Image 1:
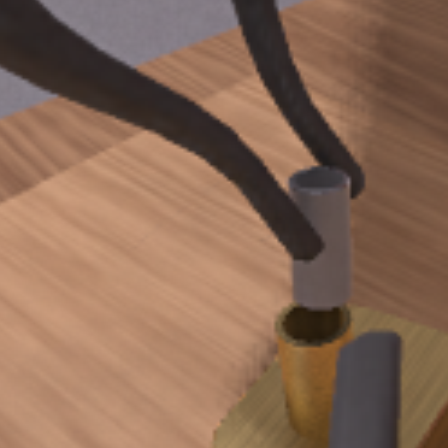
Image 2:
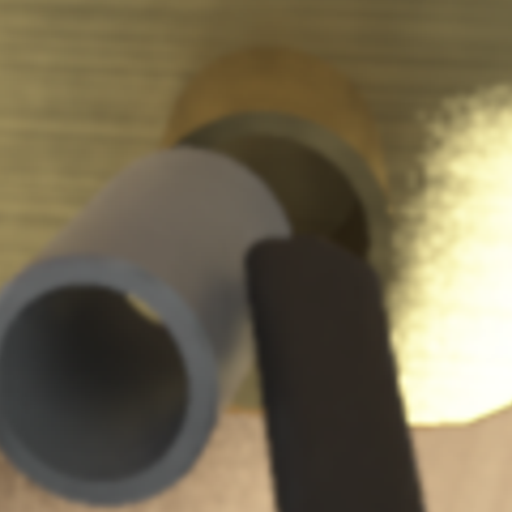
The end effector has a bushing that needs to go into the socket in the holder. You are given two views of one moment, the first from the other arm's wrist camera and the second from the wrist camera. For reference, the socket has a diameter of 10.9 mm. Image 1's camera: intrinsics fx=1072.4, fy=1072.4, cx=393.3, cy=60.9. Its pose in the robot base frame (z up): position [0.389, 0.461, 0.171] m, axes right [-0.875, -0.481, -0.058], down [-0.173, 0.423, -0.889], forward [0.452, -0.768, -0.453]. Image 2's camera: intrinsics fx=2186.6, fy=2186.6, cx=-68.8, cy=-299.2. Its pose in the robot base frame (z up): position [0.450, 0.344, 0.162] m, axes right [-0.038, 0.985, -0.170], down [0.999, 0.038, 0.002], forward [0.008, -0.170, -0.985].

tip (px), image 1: (322, 292)
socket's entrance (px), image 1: (313, 321)
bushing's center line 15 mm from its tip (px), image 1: (320, 217)
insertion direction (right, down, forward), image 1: [0.06, 0.89, 0.45]
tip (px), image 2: (189, 251)
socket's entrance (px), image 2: (264, 238)
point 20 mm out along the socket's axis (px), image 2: (255, 349)
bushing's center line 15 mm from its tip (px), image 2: (128, 333)
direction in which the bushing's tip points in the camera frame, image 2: [0.30, -0.01, 0.95]
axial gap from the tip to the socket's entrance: 3 mm
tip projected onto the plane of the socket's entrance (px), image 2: (193, 234)
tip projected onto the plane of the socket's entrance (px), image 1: (324, 308)
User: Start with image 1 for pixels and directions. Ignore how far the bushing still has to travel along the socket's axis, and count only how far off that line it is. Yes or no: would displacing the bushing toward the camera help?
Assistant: Yes
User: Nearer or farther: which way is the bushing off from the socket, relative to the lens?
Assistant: Farther
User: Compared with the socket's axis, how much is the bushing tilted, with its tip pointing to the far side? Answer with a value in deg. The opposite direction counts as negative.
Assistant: -6
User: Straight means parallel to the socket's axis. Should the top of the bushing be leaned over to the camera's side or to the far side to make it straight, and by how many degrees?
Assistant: To the camera's side, 6 degrees.
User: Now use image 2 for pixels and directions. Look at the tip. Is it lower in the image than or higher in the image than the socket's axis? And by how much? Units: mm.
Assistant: 0 mm
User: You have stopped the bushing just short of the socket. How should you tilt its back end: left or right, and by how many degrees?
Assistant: Right, 7°
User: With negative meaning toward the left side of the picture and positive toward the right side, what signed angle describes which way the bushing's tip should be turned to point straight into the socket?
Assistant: -7°
